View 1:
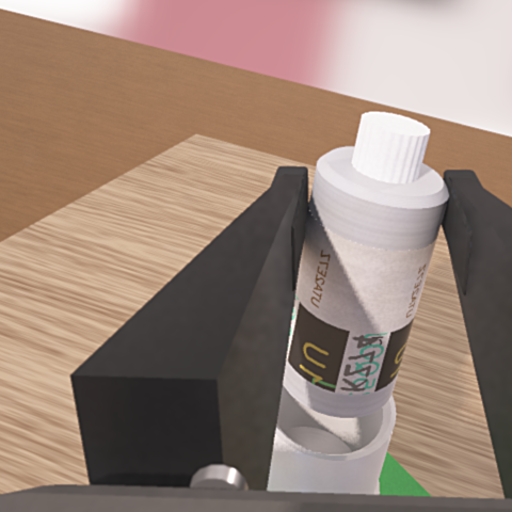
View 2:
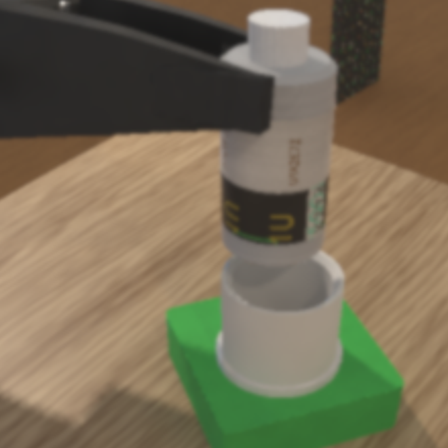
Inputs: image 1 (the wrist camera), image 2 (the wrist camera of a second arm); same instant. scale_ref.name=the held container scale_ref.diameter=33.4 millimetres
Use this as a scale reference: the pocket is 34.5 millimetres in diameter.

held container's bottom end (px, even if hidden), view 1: (334, 374)
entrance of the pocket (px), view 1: (328, 397)
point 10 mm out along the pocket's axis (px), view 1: (334, 370)
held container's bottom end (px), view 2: (272, 241)
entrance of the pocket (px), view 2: (282, 276)
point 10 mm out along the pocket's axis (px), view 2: (284, 251)
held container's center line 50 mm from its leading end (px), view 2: (277, 100)
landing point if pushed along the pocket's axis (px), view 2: (271, 272)
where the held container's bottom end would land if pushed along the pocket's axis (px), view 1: (326, 408)

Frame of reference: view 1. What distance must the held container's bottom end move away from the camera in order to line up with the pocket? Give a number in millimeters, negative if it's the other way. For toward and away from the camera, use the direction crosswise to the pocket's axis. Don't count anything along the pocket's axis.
4.2

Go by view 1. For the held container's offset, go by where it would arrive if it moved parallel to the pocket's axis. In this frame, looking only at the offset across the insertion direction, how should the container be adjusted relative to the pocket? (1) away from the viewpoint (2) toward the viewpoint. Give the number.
1
